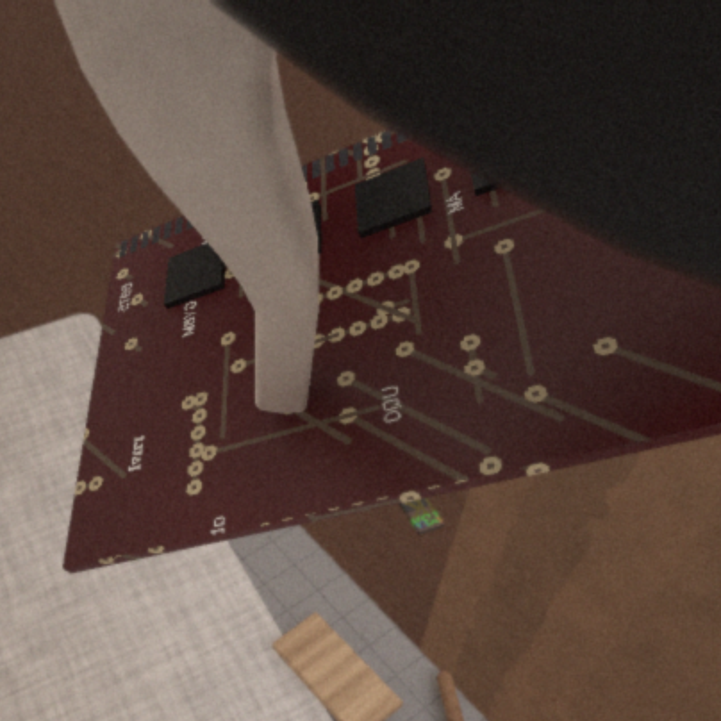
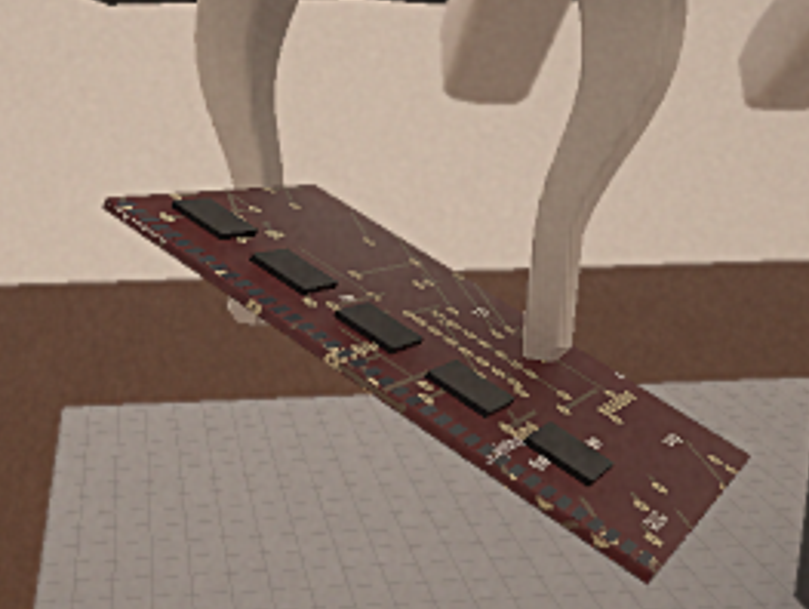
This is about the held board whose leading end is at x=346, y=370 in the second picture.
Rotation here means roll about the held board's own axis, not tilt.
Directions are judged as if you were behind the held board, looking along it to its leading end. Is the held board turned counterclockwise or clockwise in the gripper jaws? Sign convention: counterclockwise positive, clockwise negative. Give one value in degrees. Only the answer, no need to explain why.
26
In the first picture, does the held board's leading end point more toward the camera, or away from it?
away
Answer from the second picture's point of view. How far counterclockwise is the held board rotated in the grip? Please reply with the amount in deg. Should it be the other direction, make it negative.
-26
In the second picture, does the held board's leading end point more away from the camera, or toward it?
toward
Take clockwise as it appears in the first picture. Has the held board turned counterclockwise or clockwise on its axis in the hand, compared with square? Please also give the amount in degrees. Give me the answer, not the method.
counterclockwise, 26°
